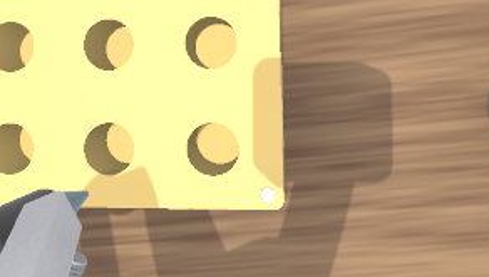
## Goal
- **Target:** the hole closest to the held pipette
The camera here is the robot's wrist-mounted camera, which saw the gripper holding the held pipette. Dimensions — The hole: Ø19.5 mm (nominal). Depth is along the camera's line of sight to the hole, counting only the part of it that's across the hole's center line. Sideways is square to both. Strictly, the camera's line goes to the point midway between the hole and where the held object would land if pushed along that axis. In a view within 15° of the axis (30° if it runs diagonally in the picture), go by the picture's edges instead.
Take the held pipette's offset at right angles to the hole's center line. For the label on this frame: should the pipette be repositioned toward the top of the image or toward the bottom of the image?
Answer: Top
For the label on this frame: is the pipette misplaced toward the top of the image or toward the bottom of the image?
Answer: Bottom
